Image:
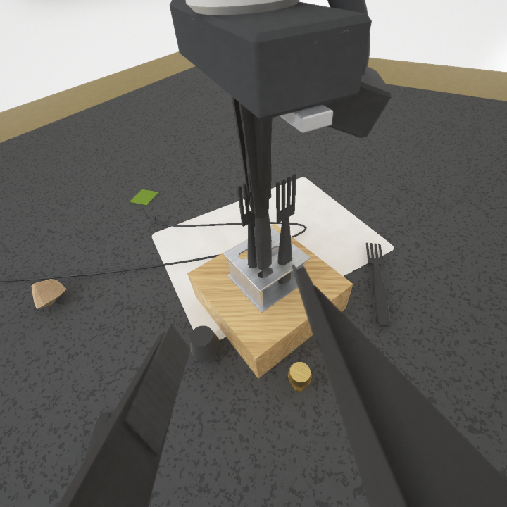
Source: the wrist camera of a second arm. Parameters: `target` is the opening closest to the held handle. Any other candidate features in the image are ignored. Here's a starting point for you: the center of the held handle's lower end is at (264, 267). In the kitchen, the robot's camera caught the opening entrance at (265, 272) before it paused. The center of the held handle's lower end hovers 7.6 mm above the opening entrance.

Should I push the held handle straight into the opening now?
Yes. It's lined up and straight, so guide it straight in.

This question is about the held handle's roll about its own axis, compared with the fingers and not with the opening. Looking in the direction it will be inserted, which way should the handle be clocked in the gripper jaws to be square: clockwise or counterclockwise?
Clockwise

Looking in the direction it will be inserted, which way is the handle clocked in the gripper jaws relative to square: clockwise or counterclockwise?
Counterclockwise

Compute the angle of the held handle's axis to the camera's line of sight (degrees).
40.3°

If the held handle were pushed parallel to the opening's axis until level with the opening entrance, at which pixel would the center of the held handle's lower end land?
(264, 272)
